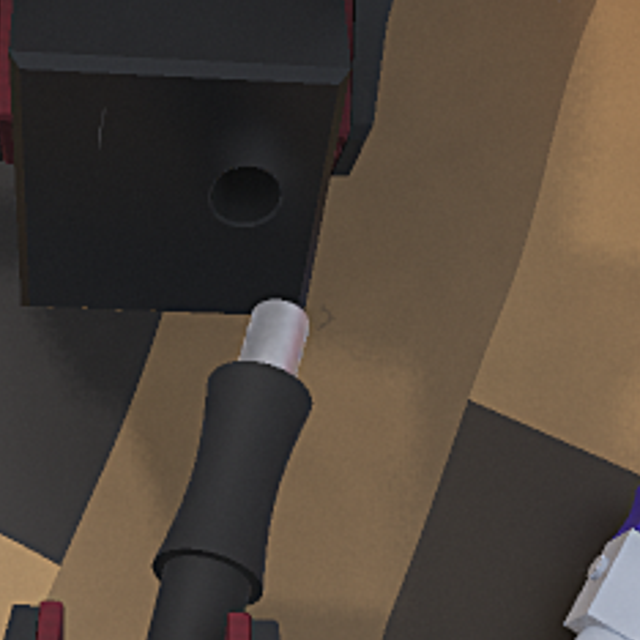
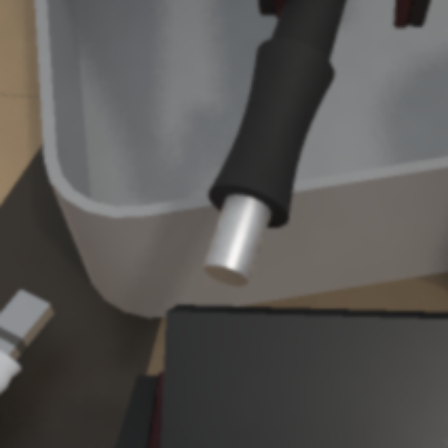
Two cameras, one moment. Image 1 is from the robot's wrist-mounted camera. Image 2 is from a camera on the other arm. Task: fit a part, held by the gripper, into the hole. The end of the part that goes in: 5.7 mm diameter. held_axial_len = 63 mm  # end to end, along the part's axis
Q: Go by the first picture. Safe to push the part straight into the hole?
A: Not yet. Tilt the part's tail end 16° right and 6° closer to the camera, pivoting on its tip. Move the part 2.8 mm left and 8.1 mm closer to the camera. Then push it straight in.
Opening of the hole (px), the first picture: (245, 197)
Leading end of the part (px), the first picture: (281, 318)
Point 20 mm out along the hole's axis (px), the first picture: (252, 352)
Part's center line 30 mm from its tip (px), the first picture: (205, 584)
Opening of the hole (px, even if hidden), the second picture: (254, 330)
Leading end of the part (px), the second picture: (225, 275)
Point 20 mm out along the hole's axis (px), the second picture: (259, 155)
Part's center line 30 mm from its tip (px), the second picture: (296, 60)
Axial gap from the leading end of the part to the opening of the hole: 8.0 mm
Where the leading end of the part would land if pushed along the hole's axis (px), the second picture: (223, 341)
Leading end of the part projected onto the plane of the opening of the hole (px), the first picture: (277, 260)
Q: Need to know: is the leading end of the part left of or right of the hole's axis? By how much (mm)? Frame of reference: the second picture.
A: Left, 3.5 mm
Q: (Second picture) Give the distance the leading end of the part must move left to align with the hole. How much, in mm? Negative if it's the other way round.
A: -3.5
